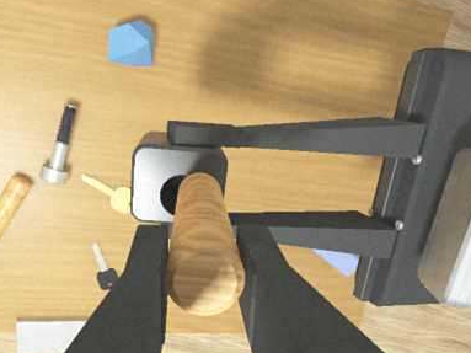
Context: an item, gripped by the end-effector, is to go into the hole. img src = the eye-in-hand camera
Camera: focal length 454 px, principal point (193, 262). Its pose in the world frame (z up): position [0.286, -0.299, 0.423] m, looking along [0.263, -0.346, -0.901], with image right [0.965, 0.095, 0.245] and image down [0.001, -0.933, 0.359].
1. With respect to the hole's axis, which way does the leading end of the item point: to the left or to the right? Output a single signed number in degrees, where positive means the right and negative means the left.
1
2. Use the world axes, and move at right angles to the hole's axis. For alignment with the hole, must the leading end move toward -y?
yes
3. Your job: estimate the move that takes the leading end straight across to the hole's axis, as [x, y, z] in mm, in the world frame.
[-7.5, -2.6, -1.8]
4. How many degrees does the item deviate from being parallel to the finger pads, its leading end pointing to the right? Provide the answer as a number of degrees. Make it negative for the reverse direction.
1
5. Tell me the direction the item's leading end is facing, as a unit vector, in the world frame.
[0.25, -0.01, -0.97]
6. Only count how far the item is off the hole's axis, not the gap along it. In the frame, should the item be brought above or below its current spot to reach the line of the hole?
Below
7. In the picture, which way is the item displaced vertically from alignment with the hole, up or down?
Up
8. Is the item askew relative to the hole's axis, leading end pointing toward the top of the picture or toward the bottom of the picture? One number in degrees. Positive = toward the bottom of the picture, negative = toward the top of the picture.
2
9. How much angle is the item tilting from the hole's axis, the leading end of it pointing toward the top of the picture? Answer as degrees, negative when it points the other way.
-2
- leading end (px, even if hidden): (199, 193)
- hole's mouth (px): (181, 196)
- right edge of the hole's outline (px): (202, 196)
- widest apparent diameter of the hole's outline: 43 px
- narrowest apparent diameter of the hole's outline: 42 px
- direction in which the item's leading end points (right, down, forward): [0.00, -0.34, 0.94]
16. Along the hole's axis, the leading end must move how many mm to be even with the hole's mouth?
Hard to tell when looking along the axis: probably 0 to 8 mm. A side view would settle it.
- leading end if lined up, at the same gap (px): (181, 197)
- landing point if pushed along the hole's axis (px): (199, 192)
